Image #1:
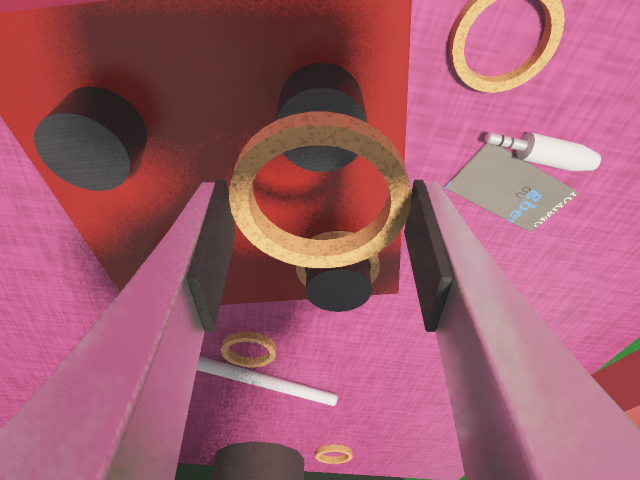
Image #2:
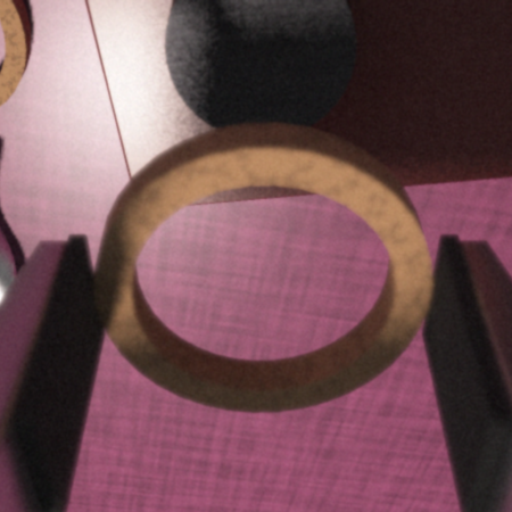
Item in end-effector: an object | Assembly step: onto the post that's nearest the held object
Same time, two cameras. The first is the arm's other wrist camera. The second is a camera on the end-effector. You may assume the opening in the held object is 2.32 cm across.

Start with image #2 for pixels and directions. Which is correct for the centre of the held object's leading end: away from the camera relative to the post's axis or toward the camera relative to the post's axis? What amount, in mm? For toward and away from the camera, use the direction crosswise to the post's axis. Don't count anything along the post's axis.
away, 6.8 mm

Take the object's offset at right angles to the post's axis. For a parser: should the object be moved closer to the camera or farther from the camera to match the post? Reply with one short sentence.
It should be moved closer to the camera.

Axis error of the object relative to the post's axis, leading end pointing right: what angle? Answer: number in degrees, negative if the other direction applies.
-1.3

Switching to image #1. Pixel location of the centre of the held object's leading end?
(320, 191)

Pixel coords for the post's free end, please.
(321, 133)

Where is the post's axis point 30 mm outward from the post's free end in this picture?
(321, 214)

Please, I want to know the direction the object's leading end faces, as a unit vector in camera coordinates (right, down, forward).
[0.02, -0.69, 0.72]

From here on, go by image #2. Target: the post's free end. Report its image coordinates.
(260, 53)

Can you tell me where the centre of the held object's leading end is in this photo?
(262, 269)

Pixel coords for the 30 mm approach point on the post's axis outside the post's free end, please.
(259, 195)

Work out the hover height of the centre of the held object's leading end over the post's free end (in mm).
31.9 mm

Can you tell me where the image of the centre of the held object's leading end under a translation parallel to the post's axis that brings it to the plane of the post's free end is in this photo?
(262, 108)

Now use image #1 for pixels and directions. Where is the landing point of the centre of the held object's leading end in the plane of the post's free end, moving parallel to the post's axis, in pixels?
(320, 106)
